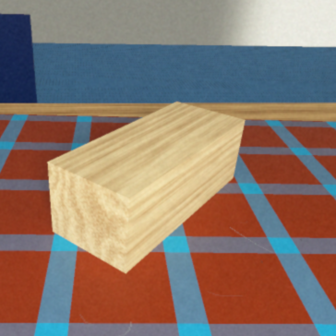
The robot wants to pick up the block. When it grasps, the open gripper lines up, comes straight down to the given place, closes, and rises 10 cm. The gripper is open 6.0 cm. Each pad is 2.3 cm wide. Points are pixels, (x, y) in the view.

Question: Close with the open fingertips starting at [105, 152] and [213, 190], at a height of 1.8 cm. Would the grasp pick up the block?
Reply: Yes
